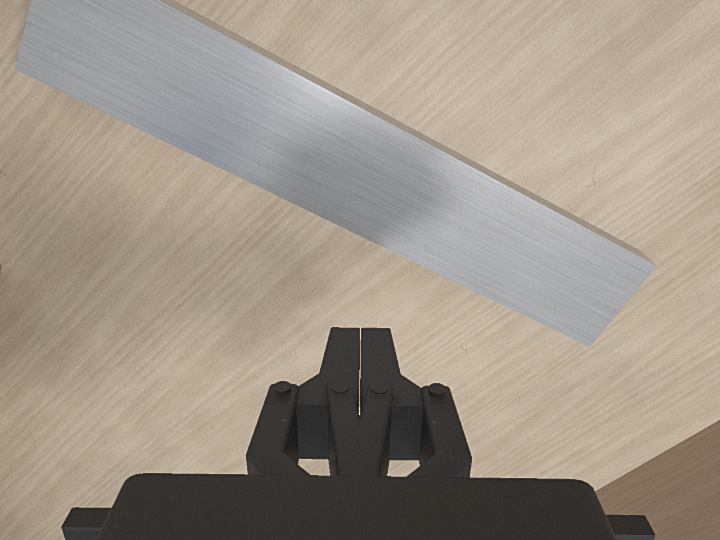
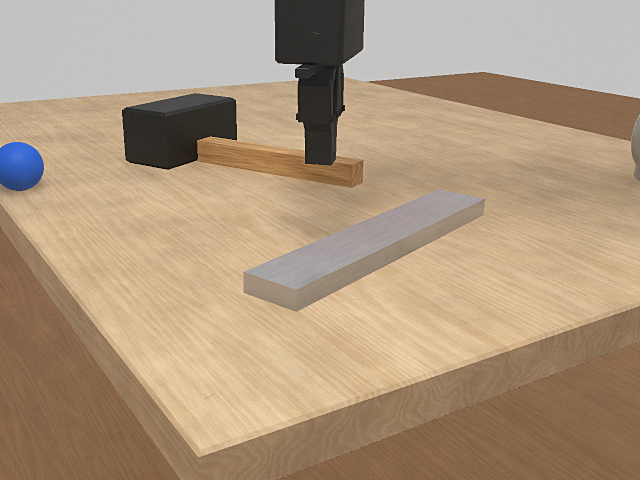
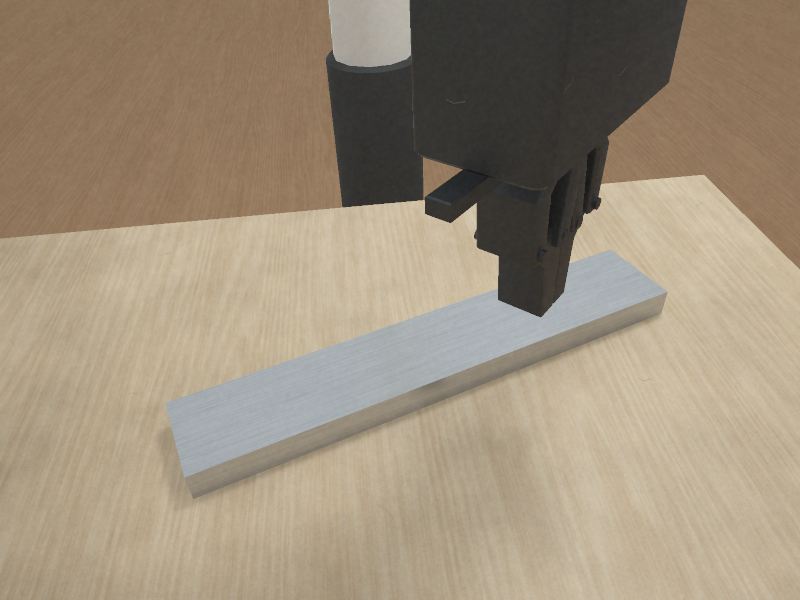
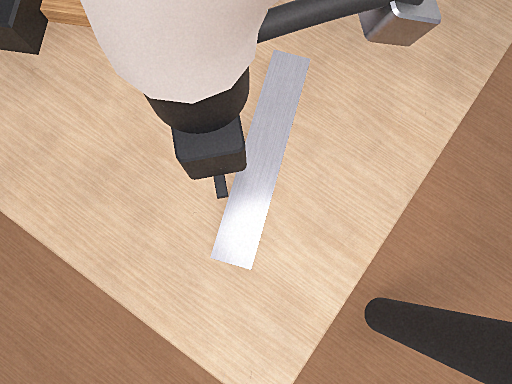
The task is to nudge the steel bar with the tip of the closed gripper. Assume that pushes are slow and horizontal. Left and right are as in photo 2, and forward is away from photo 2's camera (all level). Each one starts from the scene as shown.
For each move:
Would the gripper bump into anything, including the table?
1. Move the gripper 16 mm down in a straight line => No.
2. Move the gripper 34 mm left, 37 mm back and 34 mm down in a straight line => No.
